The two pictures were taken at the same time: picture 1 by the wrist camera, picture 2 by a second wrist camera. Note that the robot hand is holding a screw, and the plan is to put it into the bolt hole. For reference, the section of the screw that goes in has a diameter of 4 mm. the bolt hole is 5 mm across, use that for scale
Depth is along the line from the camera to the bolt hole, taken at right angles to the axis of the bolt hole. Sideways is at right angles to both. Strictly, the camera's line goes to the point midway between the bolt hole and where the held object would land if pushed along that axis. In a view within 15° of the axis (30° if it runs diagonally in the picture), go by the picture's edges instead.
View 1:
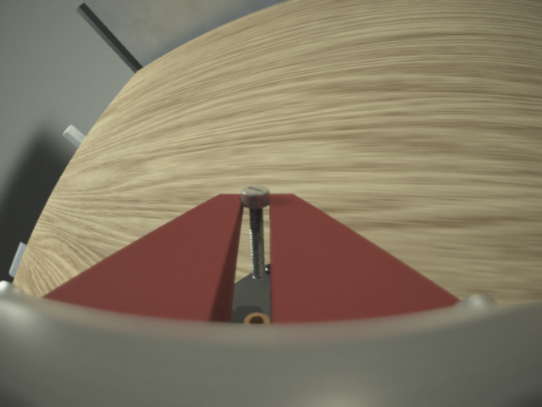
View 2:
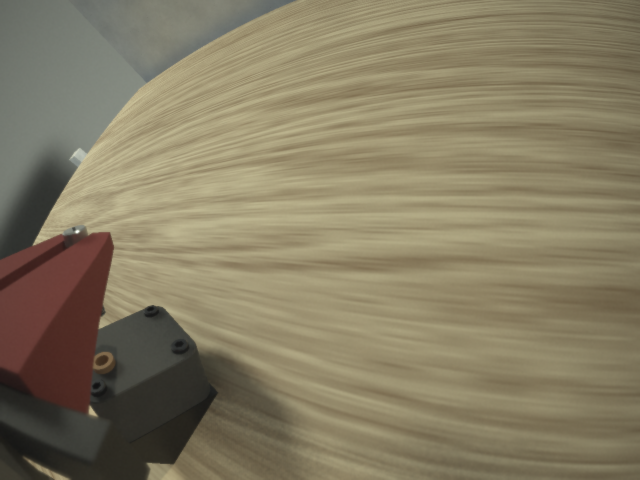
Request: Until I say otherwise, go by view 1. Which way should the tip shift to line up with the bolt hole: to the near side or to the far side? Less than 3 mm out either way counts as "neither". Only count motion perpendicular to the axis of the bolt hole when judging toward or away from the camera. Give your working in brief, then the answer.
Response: View 1: tip at [258, 276], bolt hole at [257, 321]
View 2: tip at [100, 314], bolt hole at [101, 360]
Let g be the gap along the axis, d the offset away from view 1's camera, and s the offset to the right in view 1
s ≈ 1.2 mm
In view 1 it looks 14.1 mm out along the axis: 0.66 g + 0.75 d - 0.01 s = 14.1
In view 2 it looks 6.3 mm across the axis (right is positive): 0.73 d + 0.69 s = 6.3
Solving: g = 12.9 mm, d = 7.5 mm
Final answer: Near side

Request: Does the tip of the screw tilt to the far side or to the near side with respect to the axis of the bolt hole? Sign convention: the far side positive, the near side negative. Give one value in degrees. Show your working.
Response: If it were straight, the screw would be seen about 51° from end-on
It's seen about 53° from end-on
Its back end leans 53 - 51 = 2° to the far side, so its tip points to the near side
Final answer: -2
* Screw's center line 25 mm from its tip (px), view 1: [255, 199]
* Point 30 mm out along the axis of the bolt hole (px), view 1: [253, 241]
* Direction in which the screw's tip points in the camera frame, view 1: [0.02, 0.92, 0.40]
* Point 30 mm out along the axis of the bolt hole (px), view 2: [65, 278]
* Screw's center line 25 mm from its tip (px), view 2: [76, 238]
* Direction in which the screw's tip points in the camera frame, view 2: [0.02, 0.92, 0.40]
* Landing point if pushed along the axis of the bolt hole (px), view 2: [114, 345]
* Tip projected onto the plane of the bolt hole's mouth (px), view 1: [260, 305]
